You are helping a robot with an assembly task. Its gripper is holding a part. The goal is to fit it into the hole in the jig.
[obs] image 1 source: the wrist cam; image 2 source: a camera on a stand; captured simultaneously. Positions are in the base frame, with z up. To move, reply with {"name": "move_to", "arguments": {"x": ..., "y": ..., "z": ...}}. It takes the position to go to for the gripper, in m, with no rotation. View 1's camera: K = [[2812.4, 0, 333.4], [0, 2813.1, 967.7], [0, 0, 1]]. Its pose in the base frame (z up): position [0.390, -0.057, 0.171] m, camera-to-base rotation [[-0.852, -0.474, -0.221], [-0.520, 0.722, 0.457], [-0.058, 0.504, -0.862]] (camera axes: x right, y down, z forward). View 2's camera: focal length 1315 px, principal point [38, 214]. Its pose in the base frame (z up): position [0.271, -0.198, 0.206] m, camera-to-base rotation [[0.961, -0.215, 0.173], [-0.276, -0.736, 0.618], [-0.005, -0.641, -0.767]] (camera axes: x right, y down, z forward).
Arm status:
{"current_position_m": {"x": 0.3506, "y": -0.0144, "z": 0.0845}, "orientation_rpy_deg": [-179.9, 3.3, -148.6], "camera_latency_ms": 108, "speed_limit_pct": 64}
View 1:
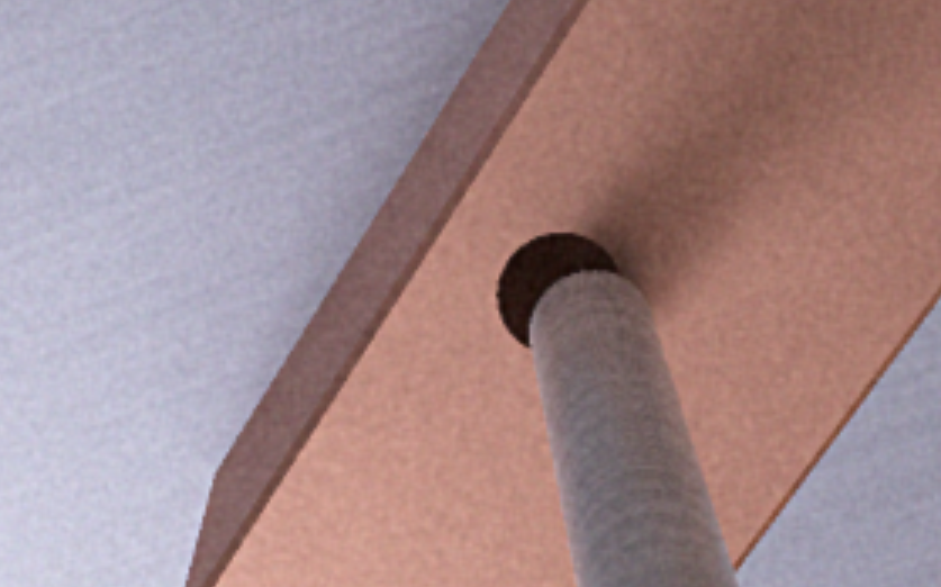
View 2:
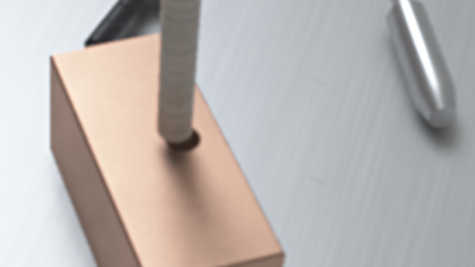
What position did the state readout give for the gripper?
{"x": 0.3506, "y": -0.0144, "z": 0.0845}

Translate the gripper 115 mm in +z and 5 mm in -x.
{"name": "move_to", "arguments": {"x": 0.3456, "y": -0.0144, "z": 0.1995}}

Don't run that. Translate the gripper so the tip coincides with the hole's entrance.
{"name": "move_to", "arguments": {"x": 0.3530, "y": -0.0144, "z": 0.0806}}
